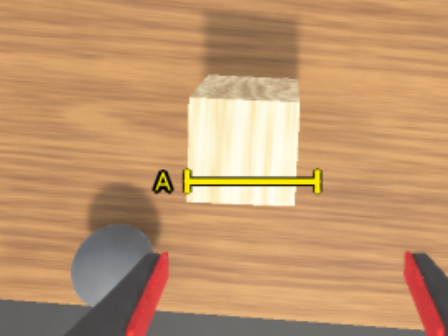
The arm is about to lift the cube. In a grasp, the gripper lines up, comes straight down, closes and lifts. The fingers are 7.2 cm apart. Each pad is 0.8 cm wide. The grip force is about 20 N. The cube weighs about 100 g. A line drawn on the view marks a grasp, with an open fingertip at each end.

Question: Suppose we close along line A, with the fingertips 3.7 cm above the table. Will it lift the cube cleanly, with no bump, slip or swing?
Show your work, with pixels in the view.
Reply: Open fingertips: (187, 181) and (317, 181)
Way in: clear.
The fingers overlap it by 1.8 cm from their tips.
Width at the pads: 5.4 cm
Once gripped, the pads press on it head-on.
Weight: about 100 g
Center of mass: (247, 134), 2.6 cm horizontally from the middle of where it's gripped
The pads can hold that.
Answer: Yes.
